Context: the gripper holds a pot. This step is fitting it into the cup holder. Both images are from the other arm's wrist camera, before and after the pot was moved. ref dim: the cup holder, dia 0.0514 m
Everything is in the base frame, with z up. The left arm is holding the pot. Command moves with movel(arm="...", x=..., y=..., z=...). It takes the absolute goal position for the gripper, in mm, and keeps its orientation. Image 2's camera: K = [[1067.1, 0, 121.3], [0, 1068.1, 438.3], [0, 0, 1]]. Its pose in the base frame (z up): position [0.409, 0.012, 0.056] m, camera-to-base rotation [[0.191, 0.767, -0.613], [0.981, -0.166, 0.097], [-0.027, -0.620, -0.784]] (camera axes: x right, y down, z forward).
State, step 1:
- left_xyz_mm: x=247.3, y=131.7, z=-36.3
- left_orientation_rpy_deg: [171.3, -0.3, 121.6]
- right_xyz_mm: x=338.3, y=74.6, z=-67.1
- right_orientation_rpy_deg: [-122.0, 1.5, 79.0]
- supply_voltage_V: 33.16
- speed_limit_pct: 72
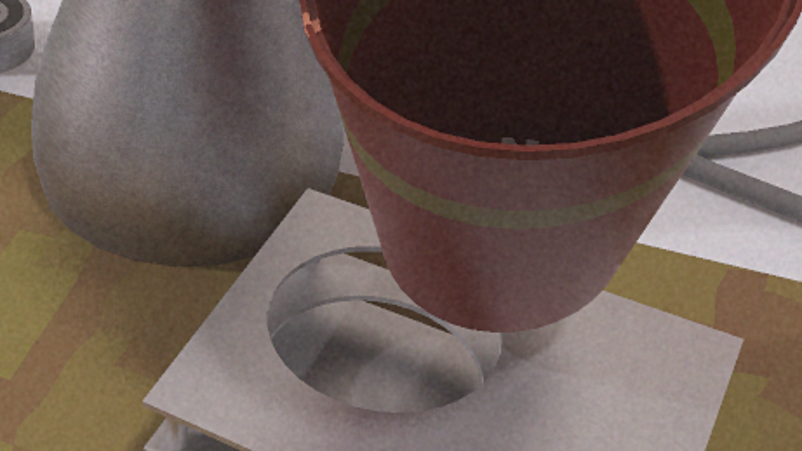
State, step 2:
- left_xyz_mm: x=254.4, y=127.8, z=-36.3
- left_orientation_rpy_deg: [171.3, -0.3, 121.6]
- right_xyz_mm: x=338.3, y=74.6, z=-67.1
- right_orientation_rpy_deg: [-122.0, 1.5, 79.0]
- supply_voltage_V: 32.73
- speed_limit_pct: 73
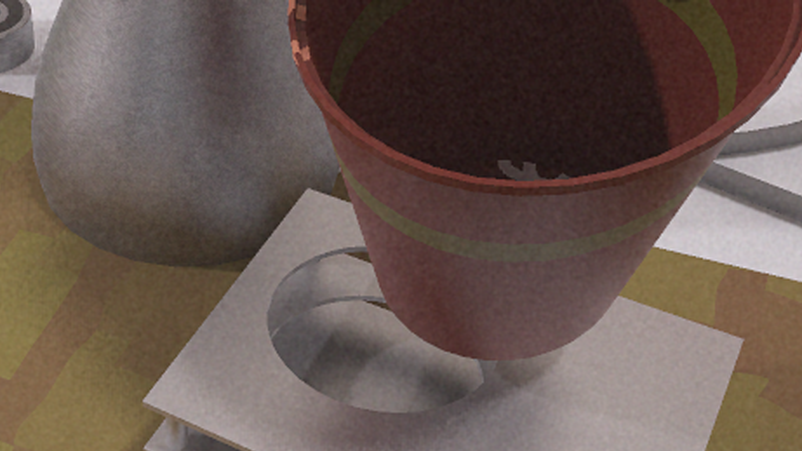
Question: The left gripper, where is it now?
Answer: x=254.4, y=127.8, z=-36.3

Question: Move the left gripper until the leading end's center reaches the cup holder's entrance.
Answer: movel(arm="left", x=251.1, y=107.5, z=-55.1)

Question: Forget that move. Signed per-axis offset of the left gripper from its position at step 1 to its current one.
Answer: x=7.1, y=-3.9, z=0.0

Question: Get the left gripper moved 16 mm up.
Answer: movel(arm="left", x=254.4, y=127.8, z=-20.3)
